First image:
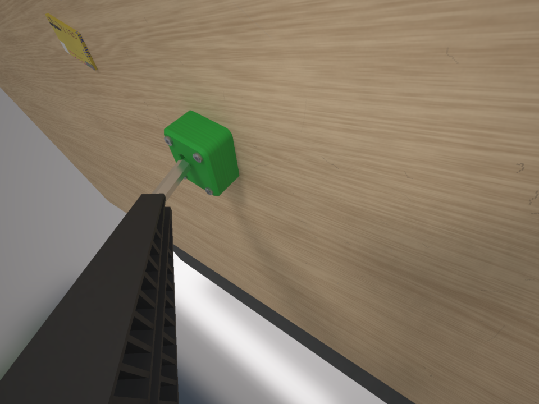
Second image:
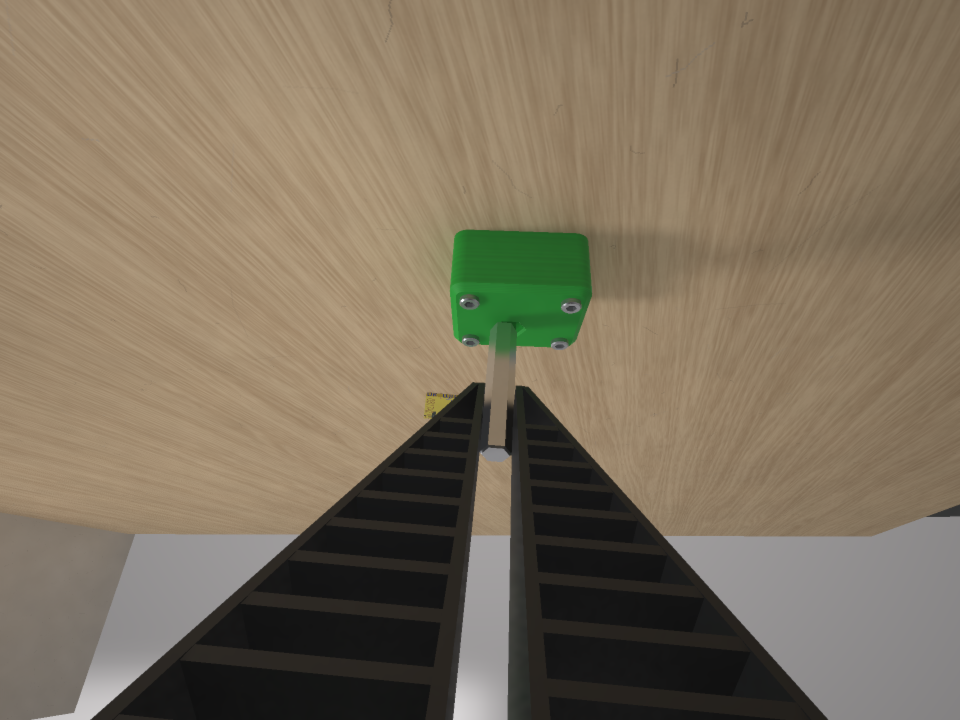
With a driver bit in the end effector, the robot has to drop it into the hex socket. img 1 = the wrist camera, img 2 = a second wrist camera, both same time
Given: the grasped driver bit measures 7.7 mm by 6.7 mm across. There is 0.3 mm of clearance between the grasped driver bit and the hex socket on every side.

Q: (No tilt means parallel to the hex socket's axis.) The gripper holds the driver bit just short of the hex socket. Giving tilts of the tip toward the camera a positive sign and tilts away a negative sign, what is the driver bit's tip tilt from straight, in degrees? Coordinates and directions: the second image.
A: -16°
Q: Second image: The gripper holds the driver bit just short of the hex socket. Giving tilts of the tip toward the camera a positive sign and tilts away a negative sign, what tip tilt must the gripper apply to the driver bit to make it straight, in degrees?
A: +16°
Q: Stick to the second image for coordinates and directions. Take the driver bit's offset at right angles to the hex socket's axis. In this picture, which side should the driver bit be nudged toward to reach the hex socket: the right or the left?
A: It should be nudged toward the right.
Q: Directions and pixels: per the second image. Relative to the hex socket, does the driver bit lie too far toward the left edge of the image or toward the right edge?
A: It lies too far toward the left edge.
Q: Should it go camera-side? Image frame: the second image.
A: No.
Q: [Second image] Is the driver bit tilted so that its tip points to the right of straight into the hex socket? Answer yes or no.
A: yes
